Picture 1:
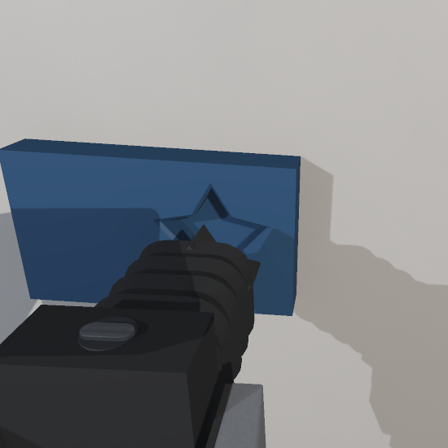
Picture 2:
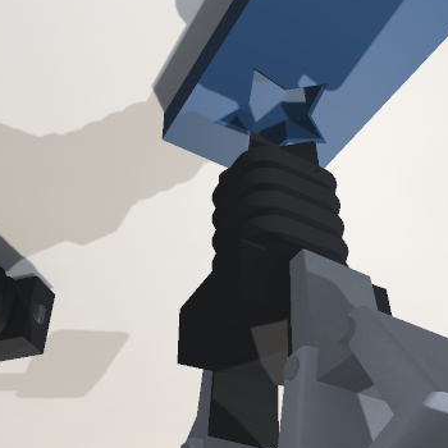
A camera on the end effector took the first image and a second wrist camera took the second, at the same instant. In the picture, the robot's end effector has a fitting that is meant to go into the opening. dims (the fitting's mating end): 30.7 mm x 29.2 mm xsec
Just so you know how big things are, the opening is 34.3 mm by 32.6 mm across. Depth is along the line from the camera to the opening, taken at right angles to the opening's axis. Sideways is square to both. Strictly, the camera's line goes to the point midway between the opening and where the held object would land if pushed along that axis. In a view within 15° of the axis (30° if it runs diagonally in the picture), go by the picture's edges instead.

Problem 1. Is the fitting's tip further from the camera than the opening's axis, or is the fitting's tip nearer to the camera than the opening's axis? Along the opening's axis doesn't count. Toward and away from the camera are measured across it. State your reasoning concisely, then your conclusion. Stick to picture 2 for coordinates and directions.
Picture 2: tip at (272, 167), opening at (276, 118)
Picture 1: tip at (208, 273), opening at (213, 241)
Let g be the gap along the axis, d the offset away from picture 2's camera, and s the offset to the right in picture 2
s ≈ -2.7 mm
In picture 2 it looks 14.2 mm out along the axis: 0.62 g + 0.78 d + 0.01 s = 14.2
In picture 1 it looks 8.7 mm out along the axis: 0.51 g - 0.78 d - 0.35 s = 8.7
Solving: g = 19.5 mm, d = 2.8 mm
Answer: Further
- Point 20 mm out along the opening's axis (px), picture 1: (194, 272)
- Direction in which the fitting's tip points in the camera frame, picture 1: [0.03, -0.39, 0.92]
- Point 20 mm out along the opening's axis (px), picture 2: (280, 161)
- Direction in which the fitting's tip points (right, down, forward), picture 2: [-0.09, -0.80, 0.60]
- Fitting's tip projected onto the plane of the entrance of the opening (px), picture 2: (268, 125)
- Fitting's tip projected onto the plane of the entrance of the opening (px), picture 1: (224, 243)
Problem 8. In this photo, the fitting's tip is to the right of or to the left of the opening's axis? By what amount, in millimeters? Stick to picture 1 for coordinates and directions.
Right, 3.6 mm
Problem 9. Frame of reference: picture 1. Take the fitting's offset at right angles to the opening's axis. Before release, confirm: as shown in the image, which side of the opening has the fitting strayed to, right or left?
Right
